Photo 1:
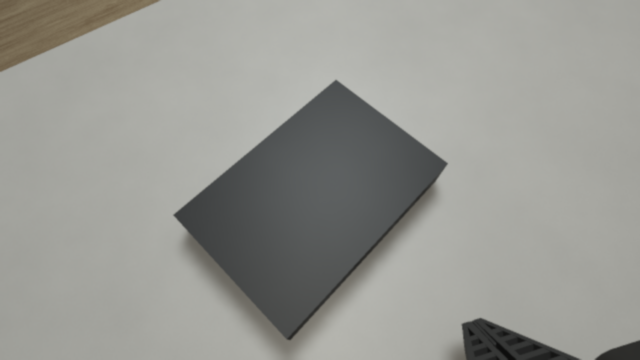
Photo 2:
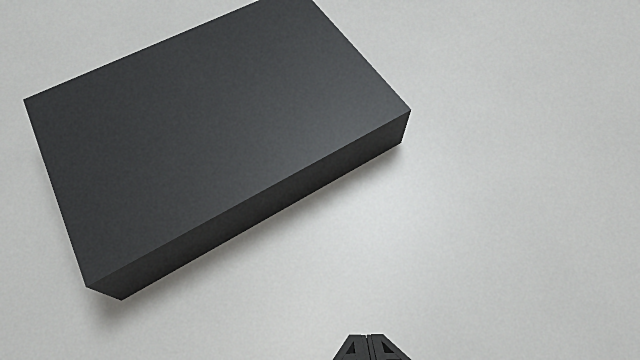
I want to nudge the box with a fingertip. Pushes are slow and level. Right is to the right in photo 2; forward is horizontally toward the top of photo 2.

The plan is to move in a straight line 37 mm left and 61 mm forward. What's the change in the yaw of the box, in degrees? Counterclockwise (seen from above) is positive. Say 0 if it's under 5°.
0

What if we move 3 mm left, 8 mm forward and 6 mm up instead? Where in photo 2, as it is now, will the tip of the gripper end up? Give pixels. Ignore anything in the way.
[353, 321]

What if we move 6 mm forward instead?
[364, 334]

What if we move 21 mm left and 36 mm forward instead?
[290, 227]
